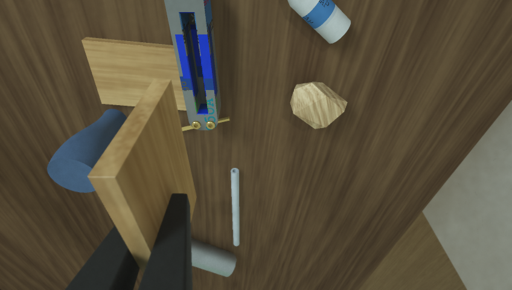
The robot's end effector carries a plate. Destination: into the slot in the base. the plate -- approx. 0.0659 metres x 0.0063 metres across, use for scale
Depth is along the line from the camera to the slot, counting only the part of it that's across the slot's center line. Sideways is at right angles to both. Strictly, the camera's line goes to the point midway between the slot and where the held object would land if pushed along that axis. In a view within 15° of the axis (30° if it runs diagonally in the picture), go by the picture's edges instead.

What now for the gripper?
Move the plate 5.8 mm left and 1.3 mm toward the camera. Then slide it straight in.
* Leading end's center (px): (179, 148)
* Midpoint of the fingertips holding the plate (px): (165, 198)
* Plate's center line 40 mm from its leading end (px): (151, 226)
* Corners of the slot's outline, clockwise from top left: (179, 13), (193, 13), (208, 113), (197, 113)
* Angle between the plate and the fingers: 0.9°
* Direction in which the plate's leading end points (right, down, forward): [0.00, -0.63, 0.78]
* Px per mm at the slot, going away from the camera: 1.4
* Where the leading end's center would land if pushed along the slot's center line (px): (203, 75)
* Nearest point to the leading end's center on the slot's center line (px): (166, 141)
